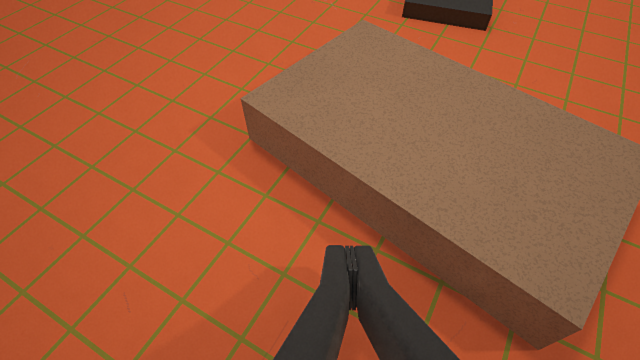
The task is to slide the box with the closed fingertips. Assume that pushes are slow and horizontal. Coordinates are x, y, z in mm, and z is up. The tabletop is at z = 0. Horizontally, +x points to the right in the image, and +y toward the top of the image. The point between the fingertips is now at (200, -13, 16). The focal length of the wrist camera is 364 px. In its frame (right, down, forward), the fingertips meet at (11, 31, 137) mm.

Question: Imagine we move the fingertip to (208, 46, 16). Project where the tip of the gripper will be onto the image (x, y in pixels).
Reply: (360, 147)

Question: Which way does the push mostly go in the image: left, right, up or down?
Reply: up

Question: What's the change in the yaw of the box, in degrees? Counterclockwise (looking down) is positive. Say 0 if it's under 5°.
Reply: -19

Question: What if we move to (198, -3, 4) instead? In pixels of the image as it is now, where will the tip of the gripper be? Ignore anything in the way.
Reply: (341, 252)

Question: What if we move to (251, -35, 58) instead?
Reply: (571, 275)

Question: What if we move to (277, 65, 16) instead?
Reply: (493, 118)

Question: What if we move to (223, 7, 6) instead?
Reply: (399, 229)

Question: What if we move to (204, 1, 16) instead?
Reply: (357, 231)

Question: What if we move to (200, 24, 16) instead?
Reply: (344, 183)

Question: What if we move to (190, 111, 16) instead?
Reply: (320, 63)
